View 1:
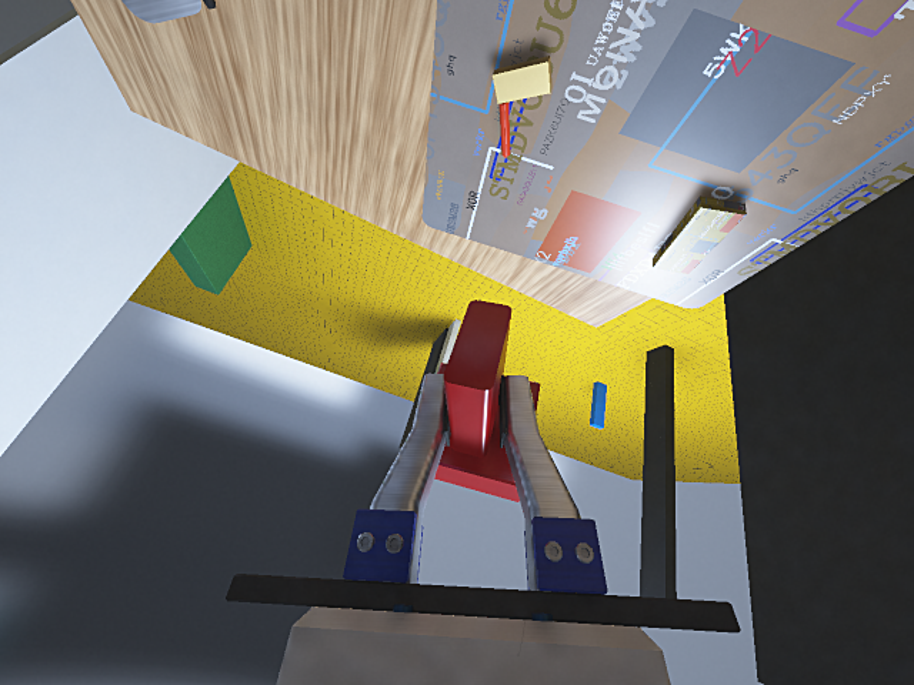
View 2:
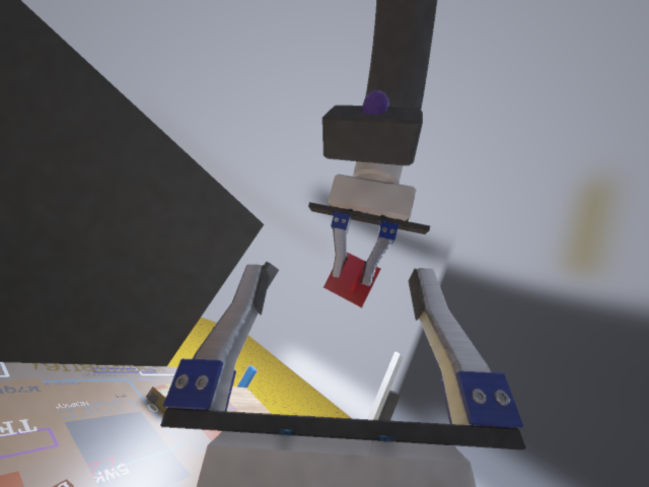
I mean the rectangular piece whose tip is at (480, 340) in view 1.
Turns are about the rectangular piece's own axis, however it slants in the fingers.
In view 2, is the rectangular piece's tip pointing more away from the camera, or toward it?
toward
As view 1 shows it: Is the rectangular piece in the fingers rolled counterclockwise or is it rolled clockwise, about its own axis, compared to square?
clockwise
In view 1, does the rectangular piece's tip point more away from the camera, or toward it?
toward
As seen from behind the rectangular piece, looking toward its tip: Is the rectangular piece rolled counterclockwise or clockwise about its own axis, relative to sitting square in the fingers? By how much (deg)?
12.8° counterclockwise
